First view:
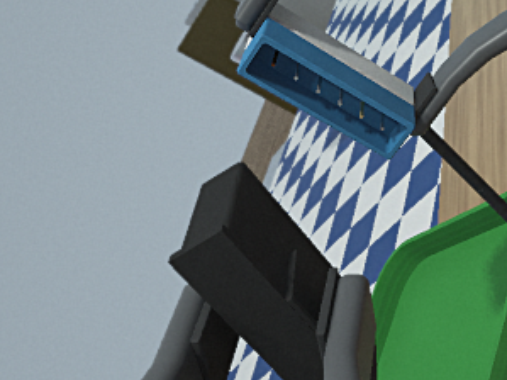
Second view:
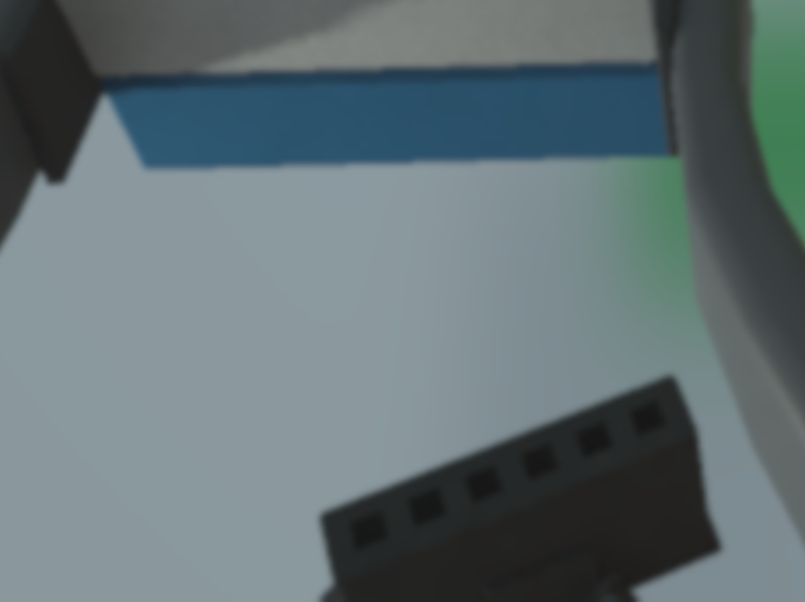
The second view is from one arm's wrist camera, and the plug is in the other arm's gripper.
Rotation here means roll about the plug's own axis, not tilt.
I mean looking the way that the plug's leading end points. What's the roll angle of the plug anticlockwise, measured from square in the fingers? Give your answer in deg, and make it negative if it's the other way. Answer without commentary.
27.3
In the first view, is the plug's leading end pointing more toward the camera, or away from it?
away
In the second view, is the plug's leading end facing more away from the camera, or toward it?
toward
